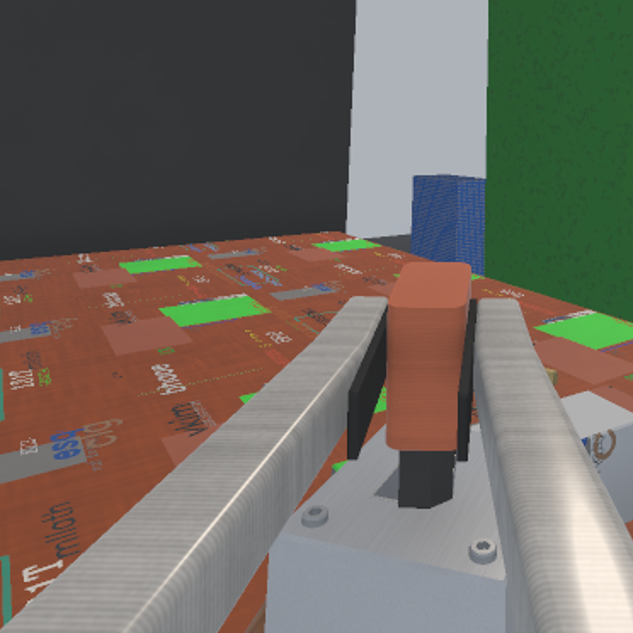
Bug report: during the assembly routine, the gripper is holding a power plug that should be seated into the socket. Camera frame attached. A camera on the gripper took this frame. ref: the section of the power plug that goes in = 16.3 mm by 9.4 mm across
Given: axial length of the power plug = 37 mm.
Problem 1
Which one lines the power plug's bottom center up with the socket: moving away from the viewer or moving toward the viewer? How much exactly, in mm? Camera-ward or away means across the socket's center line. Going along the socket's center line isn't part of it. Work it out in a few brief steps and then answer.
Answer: Bottom at (430, 478), socket at (413, 478)
Gap along the axis ≈ 5.4 mm
Pushed straight in, it lands at (429, 508)
Its miss has a component of 31.6 px toward the viewer
Scale that way ≈ 2.86 px/mm
Offset = 31.6 / 2.86 = 11.0 mm
So: 11.0 mm away

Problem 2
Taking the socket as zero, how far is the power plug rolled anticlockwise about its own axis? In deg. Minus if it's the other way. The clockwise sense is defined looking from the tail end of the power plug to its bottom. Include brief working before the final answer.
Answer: Across its bottom, its midline runs from (405, 477) to (454, 478)
Matched to the socket, that would run from (407, 473) to (453, 483)
So it's rolled about 16° anticlockwise
So: 16

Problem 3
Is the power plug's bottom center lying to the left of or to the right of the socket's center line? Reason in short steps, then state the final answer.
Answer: Bottom at (430, 478), socket at (413, 478)
Gap along the axis ≈ 5.4 mm
Pushed straight in, it lands at (429, 508)
Its miss has a component of 17.2 px to the right
Scale that way ≈ 5.13 px/mm
Offset = 17.2 / 5.13 = 3.4 mm
So: right

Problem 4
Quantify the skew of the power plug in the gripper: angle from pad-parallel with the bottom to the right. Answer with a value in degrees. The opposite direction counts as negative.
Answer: 0

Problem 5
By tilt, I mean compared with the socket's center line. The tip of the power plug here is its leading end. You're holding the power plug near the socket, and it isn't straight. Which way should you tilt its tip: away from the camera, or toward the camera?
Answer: toward
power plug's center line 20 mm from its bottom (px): (431, 372)
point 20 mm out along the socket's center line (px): (416, 374)
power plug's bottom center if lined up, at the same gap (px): (413, 449)
